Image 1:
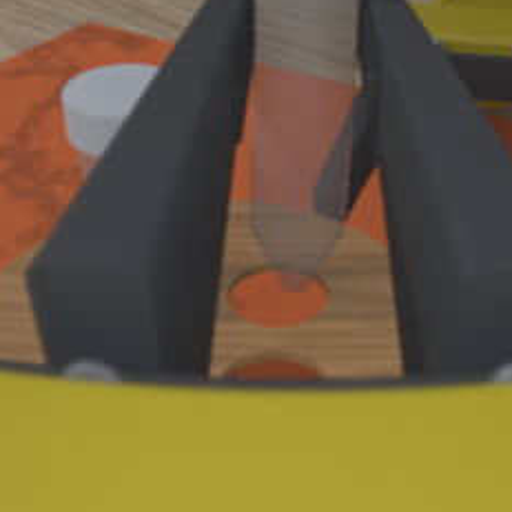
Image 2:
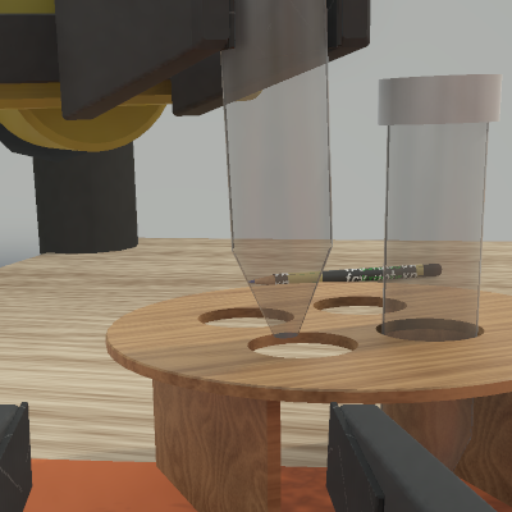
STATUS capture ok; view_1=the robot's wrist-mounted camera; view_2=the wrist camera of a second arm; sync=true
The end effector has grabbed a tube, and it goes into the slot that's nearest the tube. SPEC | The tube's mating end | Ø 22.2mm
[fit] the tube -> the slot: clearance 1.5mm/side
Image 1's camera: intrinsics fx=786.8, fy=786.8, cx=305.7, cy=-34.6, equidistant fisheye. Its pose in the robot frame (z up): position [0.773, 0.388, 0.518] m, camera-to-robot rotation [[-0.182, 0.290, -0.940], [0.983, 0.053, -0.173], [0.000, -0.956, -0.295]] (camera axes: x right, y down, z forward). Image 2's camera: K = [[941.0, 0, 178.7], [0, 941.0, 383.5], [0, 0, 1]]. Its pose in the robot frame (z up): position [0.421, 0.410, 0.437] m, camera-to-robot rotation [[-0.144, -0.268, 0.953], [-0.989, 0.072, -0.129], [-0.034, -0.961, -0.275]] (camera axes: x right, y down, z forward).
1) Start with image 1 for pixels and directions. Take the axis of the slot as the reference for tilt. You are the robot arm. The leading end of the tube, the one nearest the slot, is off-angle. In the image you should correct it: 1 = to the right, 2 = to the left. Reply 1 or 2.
1
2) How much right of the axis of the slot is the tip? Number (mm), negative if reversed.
4.2
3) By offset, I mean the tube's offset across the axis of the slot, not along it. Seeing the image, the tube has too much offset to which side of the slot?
The right
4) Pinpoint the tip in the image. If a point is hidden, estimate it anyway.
(294, 286)
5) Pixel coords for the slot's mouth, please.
(277, 293)
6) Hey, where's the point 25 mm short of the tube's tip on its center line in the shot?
(298, 205)
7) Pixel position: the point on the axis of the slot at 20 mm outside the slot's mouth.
(276, 230)
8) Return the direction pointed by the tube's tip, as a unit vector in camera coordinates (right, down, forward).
[-0.04, 0.96, 0.29]
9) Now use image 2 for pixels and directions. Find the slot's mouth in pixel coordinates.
(302, 344)
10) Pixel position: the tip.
(285, 335)
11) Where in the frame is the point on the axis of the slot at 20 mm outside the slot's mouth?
(302, 257)
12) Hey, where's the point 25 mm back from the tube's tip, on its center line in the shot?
(281, 224)
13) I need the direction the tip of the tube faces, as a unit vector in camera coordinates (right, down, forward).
[0.07, 0.95, 0.29]
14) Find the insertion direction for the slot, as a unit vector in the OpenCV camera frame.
[0.03, 0.96, 0.28]
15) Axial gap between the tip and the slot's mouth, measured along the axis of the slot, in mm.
2.6 mm
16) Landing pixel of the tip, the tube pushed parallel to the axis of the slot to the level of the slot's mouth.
(285, 346)
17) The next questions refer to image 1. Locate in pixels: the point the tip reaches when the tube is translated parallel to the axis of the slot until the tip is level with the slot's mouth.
(294, 293)
